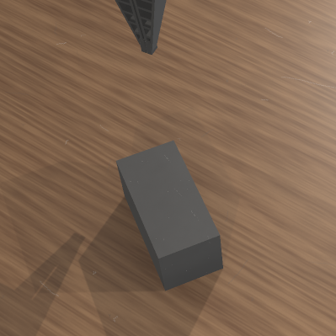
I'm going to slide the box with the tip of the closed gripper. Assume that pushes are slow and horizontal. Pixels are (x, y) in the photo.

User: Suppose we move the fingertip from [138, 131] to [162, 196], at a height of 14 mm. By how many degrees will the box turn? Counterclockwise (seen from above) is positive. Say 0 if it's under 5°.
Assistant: 0
